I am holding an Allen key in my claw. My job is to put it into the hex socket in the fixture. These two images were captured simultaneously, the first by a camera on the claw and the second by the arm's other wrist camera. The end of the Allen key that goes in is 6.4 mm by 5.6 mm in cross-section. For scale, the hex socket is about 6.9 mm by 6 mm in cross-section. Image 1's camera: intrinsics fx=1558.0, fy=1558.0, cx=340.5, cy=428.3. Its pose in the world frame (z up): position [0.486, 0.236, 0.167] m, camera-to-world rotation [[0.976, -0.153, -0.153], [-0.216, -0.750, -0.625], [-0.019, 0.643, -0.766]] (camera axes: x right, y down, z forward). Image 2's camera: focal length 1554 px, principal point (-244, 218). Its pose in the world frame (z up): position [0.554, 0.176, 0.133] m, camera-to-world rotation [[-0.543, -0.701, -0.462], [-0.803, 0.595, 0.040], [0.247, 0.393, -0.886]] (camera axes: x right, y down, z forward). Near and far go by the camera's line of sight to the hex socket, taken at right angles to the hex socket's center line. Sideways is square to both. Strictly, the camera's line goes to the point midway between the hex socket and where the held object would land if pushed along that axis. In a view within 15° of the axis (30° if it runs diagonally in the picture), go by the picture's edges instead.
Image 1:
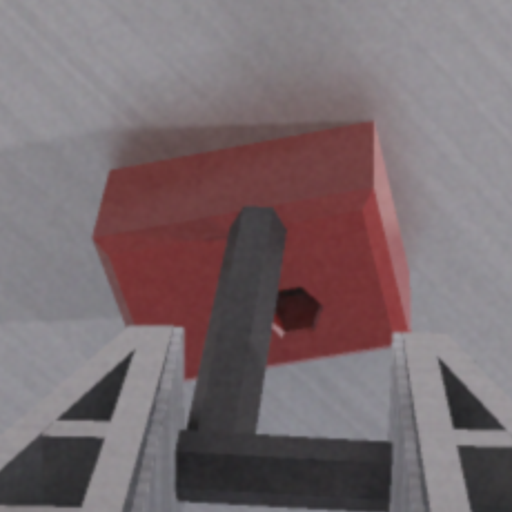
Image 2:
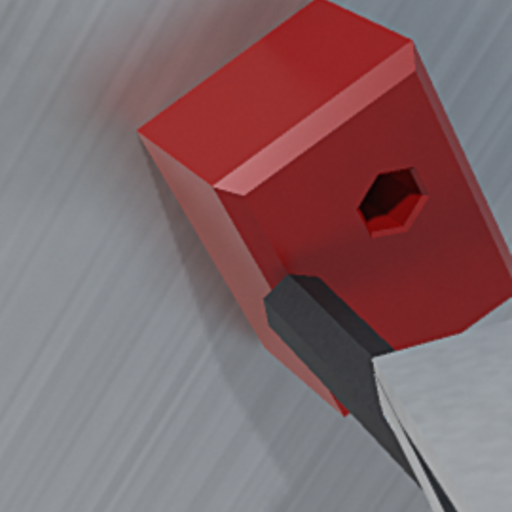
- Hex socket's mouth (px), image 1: (291, 311)
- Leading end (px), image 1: (258, 227)
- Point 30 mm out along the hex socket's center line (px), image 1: (279, 481)
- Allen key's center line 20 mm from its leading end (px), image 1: (241, 320)
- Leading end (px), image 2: (291, 299)
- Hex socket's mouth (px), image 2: (393, 202)
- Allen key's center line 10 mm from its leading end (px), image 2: (346, 354)
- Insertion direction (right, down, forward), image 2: [-0.25, -0.39, 0.89]
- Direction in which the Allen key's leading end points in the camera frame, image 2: [-0.19, -0.45, 0.88]
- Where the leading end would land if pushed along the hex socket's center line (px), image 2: (279, 289)
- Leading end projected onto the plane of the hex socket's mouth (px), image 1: (259, 217)
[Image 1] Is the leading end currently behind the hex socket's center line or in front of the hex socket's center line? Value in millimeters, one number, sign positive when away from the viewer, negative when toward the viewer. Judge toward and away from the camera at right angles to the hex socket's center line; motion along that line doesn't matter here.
-12.6
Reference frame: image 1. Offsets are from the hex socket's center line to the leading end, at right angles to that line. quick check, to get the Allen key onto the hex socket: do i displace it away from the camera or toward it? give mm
away from the camera, 12.6 mm
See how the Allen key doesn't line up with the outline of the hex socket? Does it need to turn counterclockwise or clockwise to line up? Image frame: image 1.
counterclockwise
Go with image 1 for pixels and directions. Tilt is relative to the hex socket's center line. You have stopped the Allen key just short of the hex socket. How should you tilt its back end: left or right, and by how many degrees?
Right, 2°
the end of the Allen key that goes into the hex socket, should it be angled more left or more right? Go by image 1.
left
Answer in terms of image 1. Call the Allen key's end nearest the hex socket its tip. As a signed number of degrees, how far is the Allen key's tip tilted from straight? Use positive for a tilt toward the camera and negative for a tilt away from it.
-4°
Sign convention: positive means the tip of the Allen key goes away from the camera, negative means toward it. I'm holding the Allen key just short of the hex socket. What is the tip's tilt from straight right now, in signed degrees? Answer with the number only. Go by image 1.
4
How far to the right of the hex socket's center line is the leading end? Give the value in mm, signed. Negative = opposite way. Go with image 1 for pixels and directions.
-4.6
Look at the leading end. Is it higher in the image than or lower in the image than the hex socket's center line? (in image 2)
Lower
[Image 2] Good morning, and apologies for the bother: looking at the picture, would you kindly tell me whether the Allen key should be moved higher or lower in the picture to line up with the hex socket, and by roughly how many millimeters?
Higher, by 12.8 mm
